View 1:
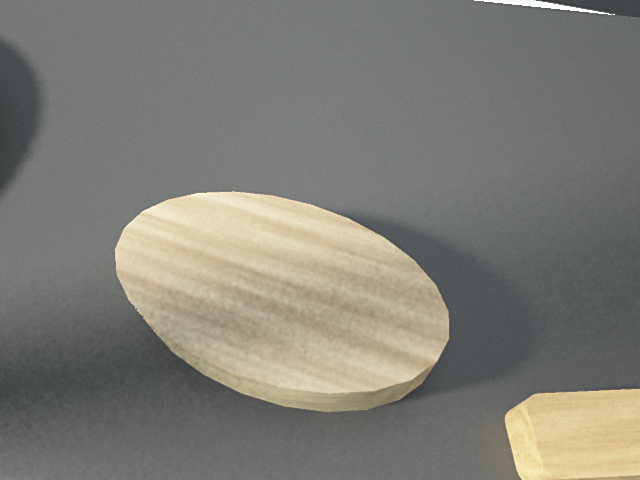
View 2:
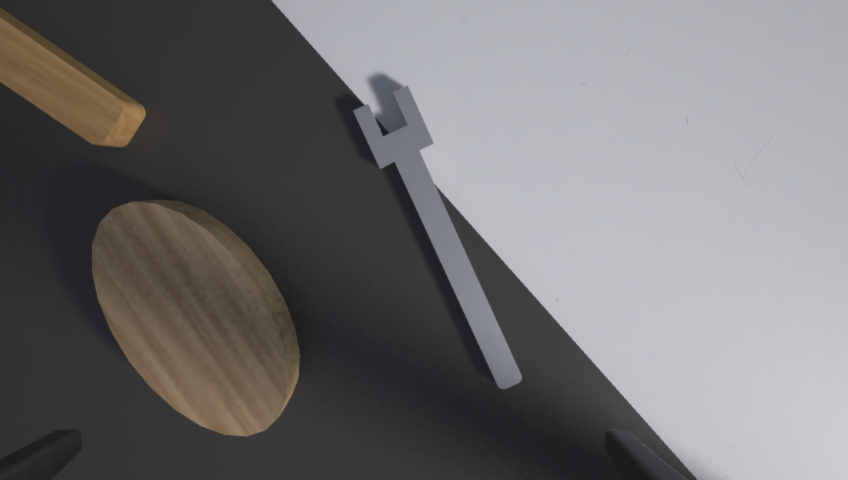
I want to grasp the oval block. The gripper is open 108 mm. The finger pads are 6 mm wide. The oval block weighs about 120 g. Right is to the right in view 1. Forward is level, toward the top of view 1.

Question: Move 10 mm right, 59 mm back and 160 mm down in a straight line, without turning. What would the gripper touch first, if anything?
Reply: Nothing
